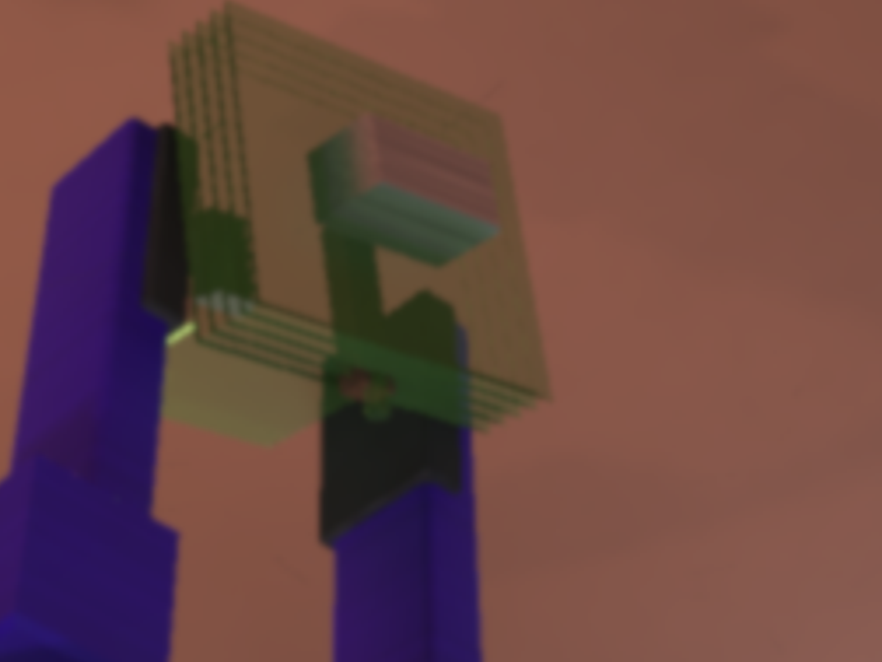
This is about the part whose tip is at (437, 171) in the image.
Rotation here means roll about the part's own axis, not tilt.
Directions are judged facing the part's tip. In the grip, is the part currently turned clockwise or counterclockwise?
Counterclockwise
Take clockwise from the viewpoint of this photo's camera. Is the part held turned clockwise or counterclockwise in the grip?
Counterclockwise
